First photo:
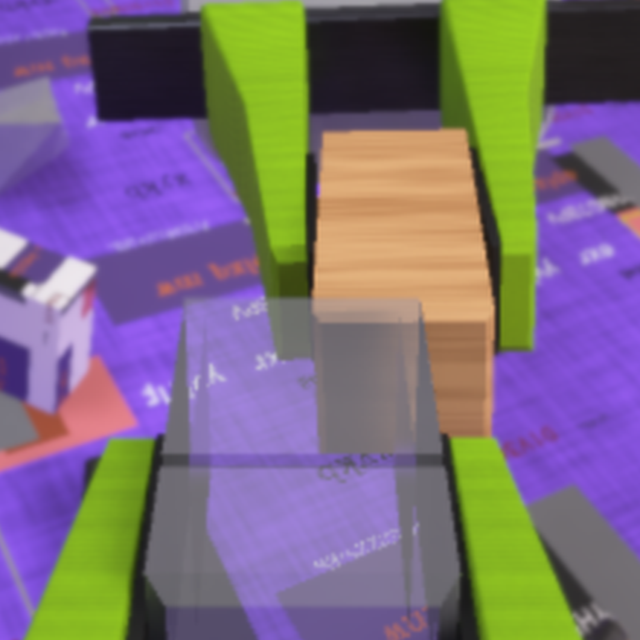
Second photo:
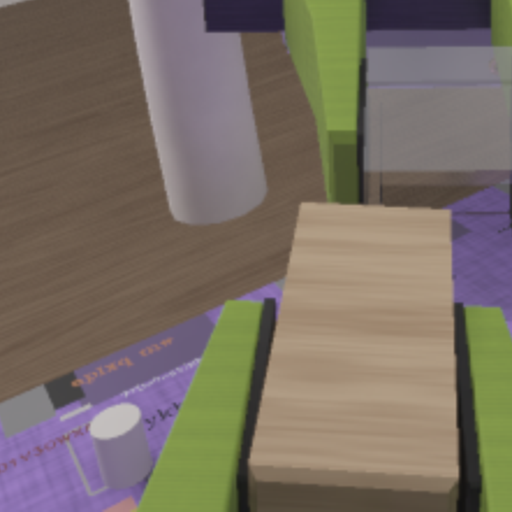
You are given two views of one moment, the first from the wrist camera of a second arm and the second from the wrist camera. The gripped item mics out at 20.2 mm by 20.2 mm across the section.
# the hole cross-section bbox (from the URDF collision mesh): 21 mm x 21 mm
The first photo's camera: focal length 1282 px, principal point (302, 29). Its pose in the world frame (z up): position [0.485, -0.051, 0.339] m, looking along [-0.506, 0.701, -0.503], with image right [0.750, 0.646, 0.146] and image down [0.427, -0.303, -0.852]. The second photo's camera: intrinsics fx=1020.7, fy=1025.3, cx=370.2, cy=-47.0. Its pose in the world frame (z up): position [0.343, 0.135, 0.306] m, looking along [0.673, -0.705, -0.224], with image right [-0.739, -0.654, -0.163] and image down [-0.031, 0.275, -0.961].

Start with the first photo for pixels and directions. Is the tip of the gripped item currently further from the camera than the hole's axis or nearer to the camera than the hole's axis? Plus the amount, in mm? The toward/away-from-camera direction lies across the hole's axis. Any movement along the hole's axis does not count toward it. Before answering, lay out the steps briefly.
The first photo: tip at (404, 389), hole at (302, 393)
The second photo: tip at (373, 263), hole at (455, 248)
Let g be the gap along the axis, d the offset away from the first photo's camera, and s the offset to the right in the first photo
s ≈ 11.5 mm
In the first photo it looks 0.5 mm out along the axis: 0.63 g - 0.78 d + 0.05 s = 0.5
In the second photo it looks 1.0 mm out along the axis: 0.6 g + 0.79 d - 0.13 s = 1.0
Solving: g = 2.0 mm, d = 1.7 mm
=> further, 1.7 mm
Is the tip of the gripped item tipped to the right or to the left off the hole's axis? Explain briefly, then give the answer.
Tip at (404, 389)
30 mm back along its center line: (397, 245)
If it were straight, that would be at (387, 245)
The difference has a component of 9.6 px to the right
At about 7.41 px/mm, that's 9.6 / 7.41 = 1.3 mm
Its rear end leans asin(1.3 / 30) = 2° that way, so its tip points to the left
=> left
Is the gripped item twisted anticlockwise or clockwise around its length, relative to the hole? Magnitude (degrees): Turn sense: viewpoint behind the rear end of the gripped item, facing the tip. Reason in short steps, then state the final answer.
Across its tip, its midline runs from (323, 389) to (485, 389)
Matched to the hole, that would run from (323, 387) to (485, 391)
So it's rolled about 2° clockwise
=> clockwise, 2 deg
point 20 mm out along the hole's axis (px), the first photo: (302, 290)
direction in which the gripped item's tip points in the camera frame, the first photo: [-0.04, 0.39, -0.92]
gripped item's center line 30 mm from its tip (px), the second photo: (360, 434)
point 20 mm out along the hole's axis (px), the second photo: (466, 350)
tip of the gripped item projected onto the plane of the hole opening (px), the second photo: (374, 254)
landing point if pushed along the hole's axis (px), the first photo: (405, 400)
